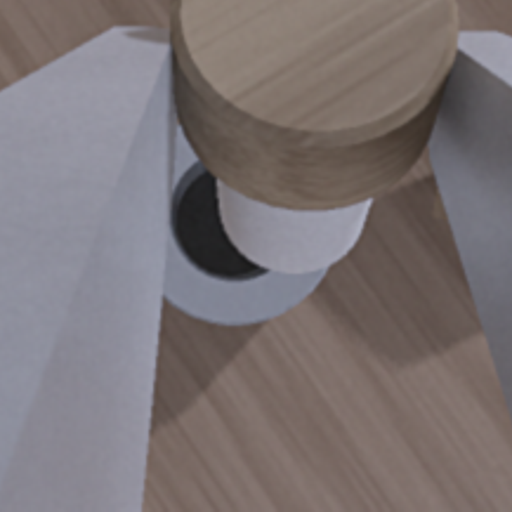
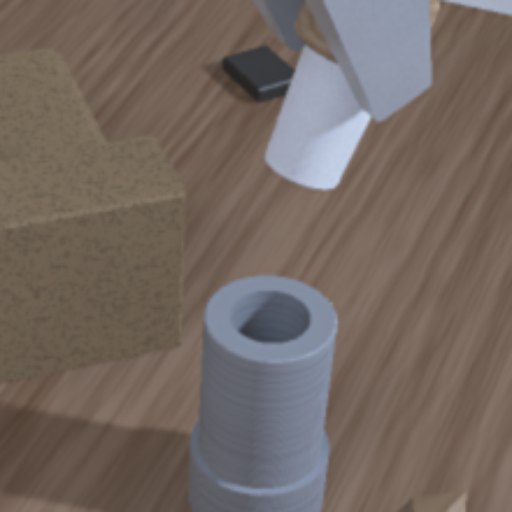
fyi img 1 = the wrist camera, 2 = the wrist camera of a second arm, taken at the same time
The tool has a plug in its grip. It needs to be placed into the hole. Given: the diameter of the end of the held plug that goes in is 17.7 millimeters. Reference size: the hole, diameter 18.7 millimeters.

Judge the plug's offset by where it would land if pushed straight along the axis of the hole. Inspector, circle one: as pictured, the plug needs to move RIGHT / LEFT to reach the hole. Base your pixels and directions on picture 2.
Left
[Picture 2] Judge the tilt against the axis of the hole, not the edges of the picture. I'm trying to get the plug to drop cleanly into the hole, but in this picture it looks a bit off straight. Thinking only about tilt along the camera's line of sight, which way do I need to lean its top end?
Toward the camera
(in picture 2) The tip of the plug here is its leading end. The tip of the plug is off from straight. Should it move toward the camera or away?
away
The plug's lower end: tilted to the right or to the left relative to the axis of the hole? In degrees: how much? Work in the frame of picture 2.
17 degrees left
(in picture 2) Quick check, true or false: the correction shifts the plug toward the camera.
False
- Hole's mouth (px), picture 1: (233, 215)
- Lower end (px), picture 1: (292, 203)
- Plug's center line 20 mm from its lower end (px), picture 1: (301, 122)
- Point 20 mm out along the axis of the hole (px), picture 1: (236, 211)
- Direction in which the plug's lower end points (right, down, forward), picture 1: [0.00, 0.55, 0.83]
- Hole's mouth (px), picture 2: (270, 316)
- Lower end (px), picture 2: (301, 169)
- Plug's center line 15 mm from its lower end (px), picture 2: (329, 103)
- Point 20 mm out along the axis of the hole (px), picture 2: (276, 247)
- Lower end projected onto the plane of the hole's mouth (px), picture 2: (285, 330)
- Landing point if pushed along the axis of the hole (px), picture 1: (275, 212)
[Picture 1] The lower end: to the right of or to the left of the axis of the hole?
Right
